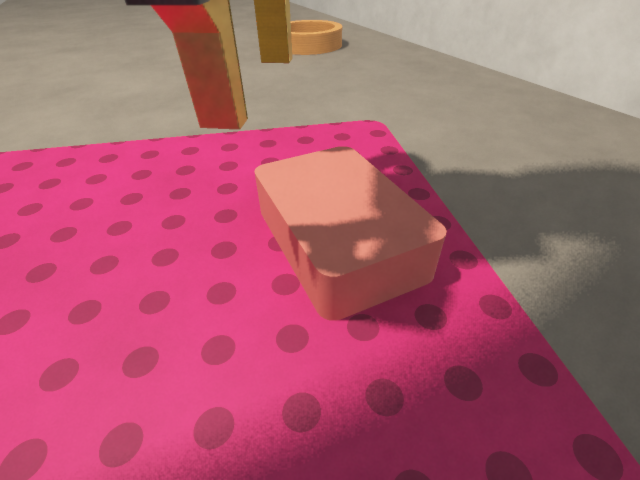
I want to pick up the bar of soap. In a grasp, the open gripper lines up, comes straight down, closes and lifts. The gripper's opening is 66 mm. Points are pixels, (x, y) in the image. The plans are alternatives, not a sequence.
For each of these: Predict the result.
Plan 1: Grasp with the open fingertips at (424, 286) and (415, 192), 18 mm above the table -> It slips out as the fingers close.
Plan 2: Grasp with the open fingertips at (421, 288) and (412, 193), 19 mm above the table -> It slips out as the fingers close.
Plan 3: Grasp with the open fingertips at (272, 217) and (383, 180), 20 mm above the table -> It's held firmly, and lifts cleanly.
